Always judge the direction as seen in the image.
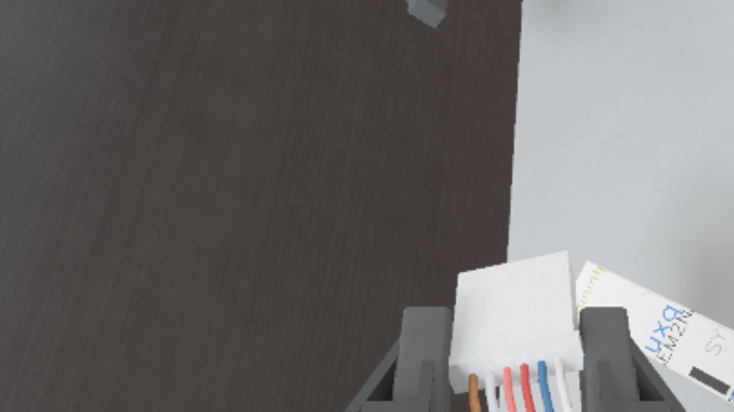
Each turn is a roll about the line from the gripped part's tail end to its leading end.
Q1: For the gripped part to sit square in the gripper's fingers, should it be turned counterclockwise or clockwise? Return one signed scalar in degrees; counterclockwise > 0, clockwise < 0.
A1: -15.4
